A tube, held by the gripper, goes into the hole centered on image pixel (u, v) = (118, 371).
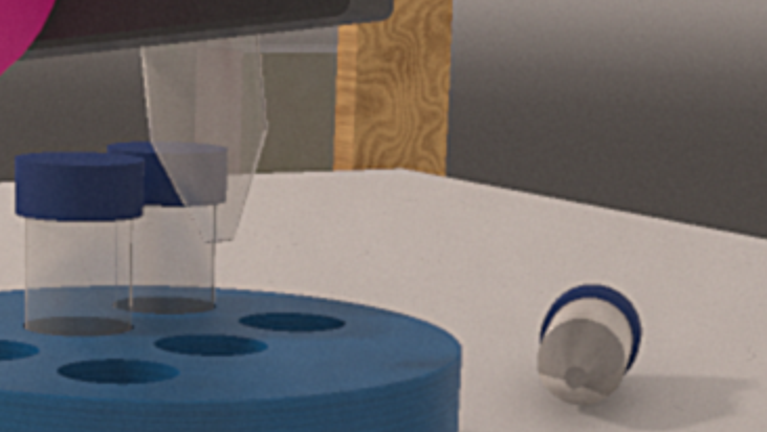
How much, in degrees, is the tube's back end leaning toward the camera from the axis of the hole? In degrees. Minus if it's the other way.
-5
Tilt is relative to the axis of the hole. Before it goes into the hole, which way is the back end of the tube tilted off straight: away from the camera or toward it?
The back end is tilted 5° away from the camera.
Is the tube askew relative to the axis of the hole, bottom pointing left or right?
right
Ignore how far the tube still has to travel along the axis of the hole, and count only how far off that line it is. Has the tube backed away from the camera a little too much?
Yes
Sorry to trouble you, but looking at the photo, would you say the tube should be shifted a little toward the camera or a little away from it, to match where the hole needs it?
toward
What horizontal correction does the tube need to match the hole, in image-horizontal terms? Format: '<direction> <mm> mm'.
left 24 mm
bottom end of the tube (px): (219, 241)
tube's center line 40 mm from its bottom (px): (203, 78)
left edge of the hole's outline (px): (56, 370)
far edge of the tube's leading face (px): (219, 240)
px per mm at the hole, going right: 4.1
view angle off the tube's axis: 87°
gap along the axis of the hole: 31 mm
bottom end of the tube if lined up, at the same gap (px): (120, 245)
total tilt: 9°
